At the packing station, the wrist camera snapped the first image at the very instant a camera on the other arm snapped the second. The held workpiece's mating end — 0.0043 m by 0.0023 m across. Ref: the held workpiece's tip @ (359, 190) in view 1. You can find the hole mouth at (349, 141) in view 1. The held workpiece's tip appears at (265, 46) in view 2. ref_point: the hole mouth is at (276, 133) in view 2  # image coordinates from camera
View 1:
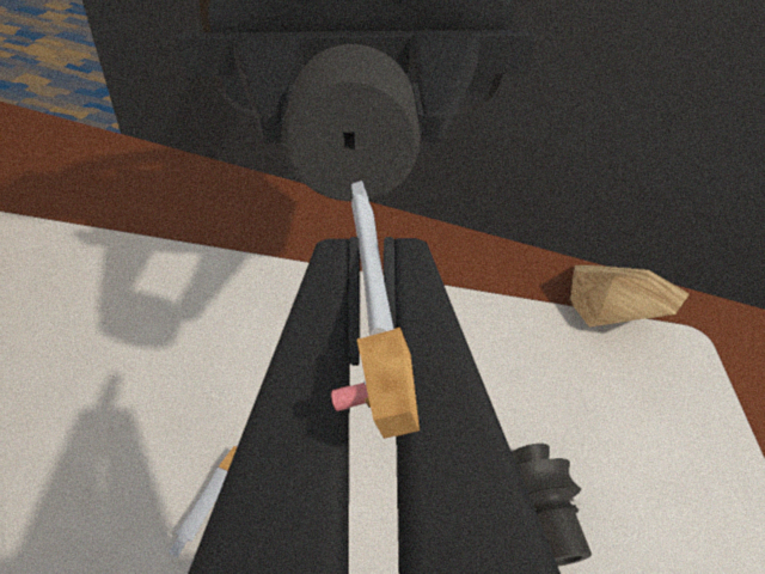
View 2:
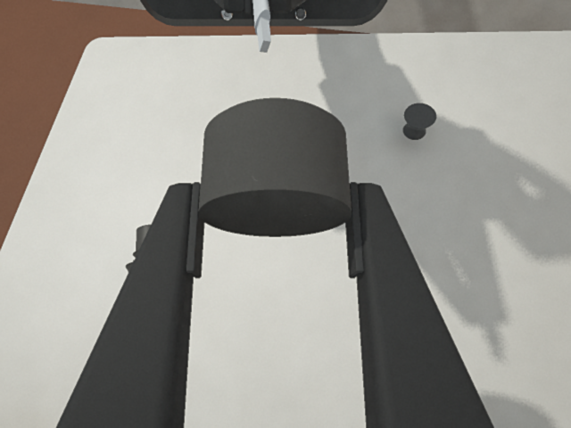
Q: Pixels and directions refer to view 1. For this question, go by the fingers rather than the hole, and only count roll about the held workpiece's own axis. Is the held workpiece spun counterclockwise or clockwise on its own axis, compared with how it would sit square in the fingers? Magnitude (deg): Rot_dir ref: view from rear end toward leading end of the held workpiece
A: counterclockwise, 16°
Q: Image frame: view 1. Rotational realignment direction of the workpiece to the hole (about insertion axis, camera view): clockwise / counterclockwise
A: clockwise
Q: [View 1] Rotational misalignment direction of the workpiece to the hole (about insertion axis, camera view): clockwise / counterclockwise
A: counterclockwise
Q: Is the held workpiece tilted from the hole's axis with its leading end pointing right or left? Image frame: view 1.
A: left
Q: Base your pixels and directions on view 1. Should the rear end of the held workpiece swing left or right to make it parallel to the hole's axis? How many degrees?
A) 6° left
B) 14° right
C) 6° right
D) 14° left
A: A
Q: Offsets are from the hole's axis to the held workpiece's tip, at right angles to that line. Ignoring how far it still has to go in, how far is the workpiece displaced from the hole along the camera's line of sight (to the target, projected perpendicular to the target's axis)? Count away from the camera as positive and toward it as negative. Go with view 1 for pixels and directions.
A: -1.9 mm
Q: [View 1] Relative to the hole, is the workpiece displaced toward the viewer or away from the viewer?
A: Toward the viewer
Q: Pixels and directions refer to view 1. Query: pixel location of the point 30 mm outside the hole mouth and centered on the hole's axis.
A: (344, 207)
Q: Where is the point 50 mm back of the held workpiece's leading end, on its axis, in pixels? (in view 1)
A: (390, 383)
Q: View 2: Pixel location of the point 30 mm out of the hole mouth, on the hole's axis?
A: (276, 39)
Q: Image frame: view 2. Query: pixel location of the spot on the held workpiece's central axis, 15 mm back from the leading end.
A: (260, 5)
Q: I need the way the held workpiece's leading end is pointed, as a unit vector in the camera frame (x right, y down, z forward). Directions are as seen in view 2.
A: [0.10, 0.94, -0.32]
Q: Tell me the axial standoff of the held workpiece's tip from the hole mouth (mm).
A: 26.0 mm
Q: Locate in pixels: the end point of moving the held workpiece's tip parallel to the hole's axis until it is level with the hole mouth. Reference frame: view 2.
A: (264, 130)
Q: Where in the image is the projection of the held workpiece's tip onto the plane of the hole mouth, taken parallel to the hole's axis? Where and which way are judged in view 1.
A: (361, 135)
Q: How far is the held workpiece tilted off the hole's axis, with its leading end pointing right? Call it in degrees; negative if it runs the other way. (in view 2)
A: 6
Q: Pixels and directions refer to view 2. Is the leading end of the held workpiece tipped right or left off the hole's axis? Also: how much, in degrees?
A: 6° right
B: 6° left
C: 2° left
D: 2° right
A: A
